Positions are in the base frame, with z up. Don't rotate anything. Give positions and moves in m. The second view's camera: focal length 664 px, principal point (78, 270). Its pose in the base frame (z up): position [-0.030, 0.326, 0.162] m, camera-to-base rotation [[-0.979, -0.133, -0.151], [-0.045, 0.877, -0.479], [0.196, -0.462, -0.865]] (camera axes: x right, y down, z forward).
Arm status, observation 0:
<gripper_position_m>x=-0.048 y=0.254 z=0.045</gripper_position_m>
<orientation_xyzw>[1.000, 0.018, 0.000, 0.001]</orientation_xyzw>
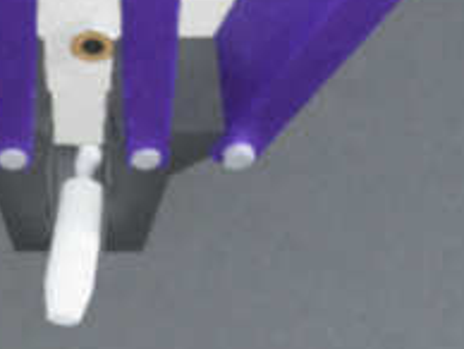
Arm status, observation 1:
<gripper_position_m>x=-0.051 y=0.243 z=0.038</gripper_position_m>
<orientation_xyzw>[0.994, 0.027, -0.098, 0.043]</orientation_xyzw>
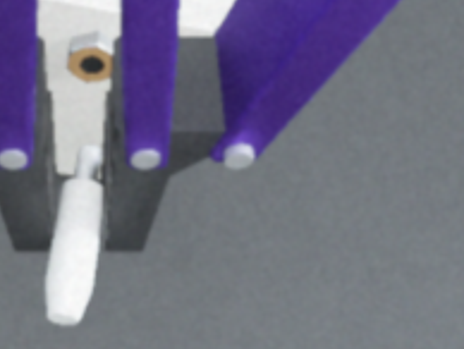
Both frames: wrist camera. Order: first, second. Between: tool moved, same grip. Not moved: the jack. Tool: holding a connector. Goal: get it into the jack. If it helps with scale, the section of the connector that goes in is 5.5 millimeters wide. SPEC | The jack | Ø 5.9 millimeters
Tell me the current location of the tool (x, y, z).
x=-0.051 y=0.243 z=0.038
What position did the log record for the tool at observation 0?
x=-0.048 y=0.254 z=0.045
